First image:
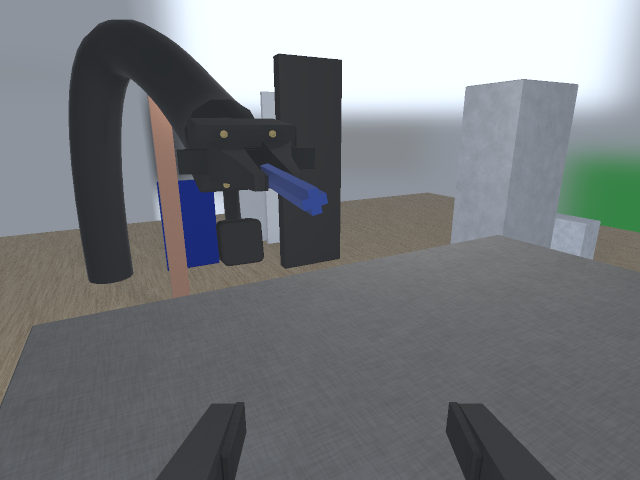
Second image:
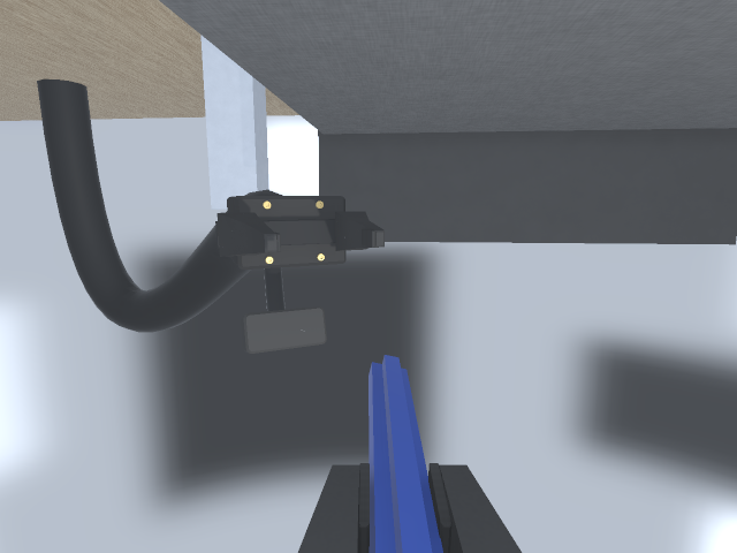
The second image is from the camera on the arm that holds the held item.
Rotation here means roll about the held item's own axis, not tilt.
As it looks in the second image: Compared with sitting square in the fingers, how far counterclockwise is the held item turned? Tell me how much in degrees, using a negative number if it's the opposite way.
-12.7

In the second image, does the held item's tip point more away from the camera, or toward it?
away

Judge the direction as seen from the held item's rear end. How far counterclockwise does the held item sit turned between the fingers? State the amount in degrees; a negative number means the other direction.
-12.7

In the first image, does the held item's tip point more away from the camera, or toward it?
toward
